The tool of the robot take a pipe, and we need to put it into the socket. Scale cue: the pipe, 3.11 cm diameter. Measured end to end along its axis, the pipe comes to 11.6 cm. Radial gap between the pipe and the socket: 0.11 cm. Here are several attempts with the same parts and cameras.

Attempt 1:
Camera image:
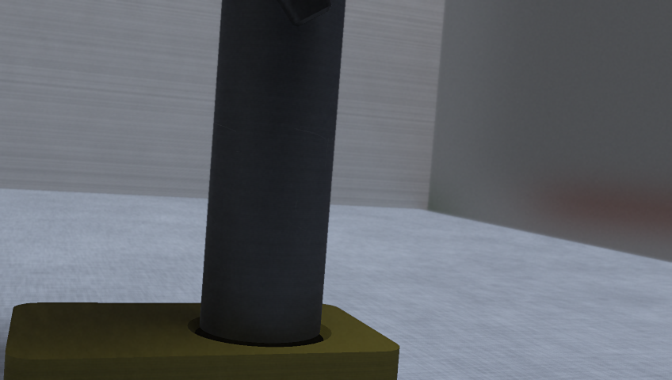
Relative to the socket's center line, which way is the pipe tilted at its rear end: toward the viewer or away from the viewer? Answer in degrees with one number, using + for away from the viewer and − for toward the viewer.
0
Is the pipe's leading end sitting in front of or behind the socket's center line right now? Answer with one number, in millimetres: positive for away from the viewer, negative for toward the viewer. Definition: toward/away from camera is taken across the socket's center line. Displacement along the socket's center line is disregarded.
0

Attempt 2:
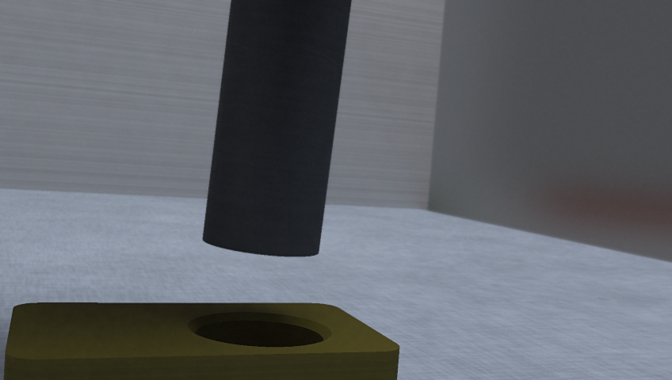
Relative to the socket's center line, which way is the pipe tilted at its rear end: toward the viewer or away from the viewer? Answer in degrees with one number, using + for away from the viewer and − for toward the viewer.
-1
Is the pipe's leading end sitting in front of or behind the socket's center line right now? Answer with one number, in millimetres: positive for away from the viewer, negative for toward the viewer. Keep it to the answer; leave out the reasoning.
7

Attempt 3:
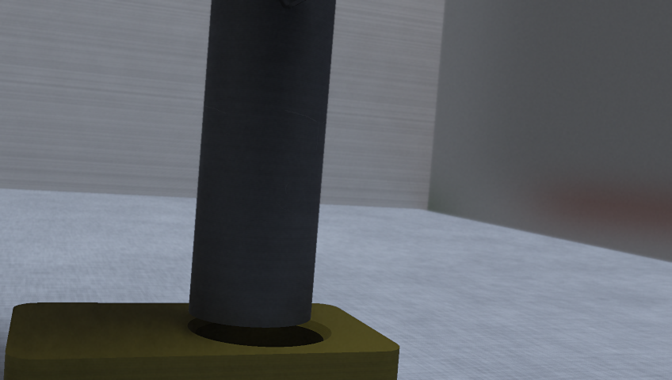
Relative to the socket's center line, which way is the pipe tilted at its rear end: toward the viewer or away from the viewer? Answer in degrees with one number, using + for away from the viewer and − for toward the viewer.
1
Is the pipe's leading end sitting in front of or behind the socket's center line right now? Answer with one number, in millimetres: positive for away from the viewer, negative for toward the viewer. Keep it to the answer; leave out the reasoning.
-2

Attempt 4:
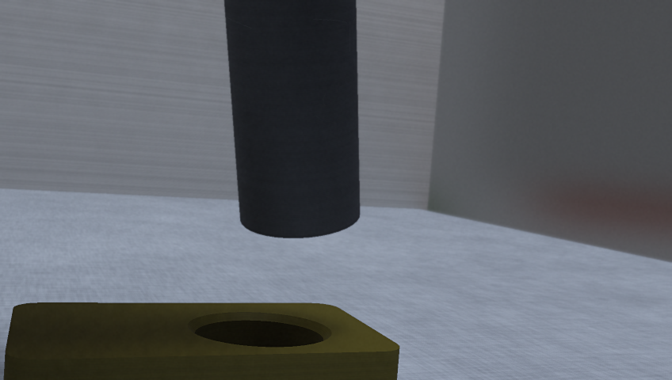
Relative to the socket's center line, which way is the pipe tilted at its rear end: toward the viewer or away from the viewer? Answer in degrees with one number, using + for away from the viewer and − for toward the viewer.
-16
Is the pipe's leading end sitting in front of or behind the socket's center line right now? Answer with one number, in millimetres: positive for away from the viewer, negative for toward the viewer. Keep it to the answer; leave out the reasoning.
2

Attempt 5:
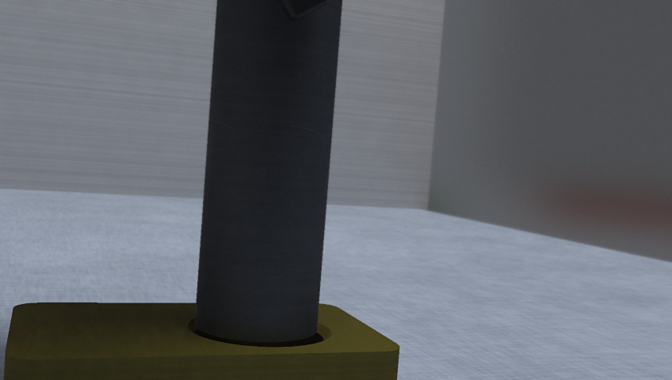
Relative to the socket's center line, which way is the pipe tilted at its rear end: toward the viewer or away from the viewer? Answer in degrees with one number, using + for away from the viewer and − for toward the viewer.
0
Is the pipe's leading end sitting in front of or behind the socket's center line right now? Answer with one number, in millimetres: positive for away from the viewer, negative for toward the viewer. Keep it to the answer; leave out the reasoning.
-2

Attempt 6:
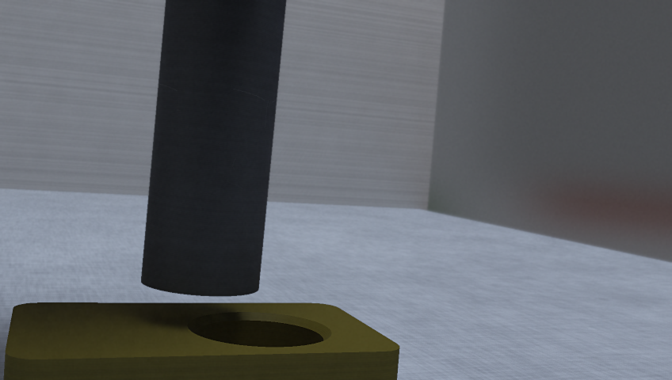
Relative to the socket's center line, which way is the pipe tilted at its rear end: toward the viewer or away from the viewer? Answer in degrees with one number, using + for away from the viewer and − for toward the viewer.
0
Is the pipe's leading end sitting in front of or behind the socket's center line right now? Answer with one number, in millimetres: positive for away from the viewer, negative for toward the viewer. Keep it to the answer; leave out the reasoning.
9

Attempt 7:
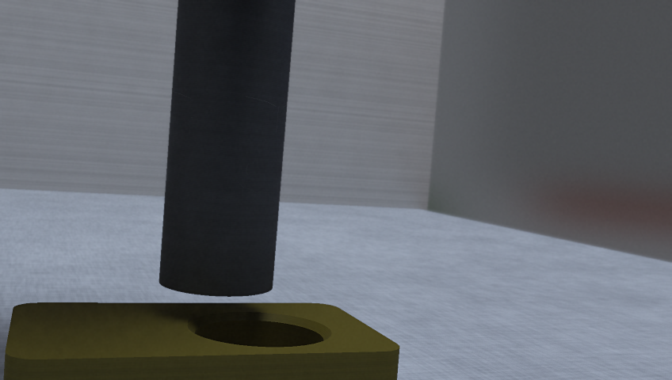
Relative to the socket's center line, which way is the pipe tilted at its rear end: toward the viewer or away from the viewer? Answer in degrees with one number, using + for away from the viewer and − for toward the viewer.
-1
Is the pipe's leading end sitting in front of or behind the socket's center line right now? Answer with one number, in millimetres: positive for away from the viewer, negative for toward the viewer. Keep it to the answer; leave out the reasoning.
16

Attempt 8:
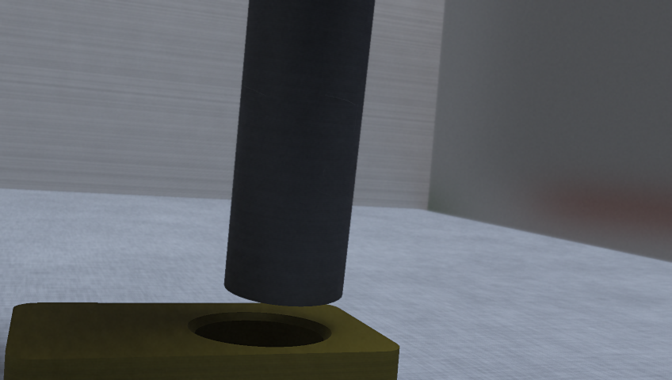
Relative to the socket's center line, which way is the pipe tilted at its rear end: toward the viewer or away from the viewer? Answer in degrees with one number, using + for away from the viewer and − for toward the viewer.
-5
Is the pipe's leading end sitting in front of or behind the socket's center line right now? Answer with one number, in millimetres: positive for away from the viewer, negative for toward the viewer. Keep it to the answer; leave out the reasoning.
3
